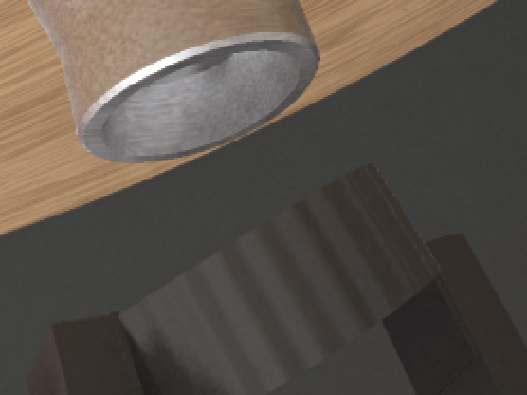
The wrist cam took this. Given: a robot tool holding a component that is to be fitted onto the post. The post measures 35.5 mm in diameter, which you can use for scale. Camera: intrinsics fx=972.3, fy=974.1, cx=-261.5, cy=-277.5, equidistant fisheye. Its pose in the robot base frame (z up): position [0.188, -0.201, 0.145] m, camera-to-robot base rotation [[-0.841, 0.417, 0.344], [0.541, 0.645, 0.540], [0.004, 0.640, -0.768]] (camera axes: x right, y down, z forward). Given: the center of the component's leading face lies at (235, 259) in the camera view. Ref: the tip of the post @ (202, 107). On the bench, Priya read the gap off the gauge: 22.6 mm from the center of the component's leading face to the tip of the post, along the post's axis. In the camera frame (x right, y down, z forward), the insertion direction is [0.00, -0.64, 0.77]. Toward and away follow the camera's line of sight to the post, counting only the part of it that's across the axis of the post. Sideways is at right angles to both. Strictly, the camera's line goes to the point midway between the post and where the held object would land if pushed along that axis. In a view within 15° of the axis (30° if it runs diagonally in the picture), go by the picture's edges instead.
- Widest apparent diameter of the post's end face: 246 px
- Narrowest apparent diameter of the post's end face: 93 px
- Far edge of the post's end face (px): (213, 148)
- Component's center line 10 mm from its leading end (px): (271, 323)
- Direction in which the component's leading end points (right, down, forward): [-0.29, -0.62, 0.73]
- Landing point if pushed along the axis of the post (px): (194, 109)
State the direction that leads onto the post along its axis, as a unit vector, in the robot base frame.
[0.00, 0.00, -1.00]
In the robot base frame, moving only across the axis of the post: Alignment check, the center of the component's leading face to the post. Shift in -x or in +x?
-x
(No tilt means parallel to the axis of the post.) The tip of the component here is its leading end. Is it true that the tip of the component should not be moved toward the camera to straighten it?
Yes
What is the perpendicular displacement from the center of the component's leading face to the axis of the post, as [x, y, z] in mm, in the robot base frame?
[-1.0, 0.6, 0.0]
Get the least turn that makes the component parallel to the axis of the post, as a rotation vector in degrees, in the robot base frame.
[9, 14, 0]
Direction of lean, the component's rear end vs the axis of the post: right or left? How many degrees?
14 degrees right
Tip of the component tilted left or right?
Left
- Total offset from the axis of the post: 0.1 cm
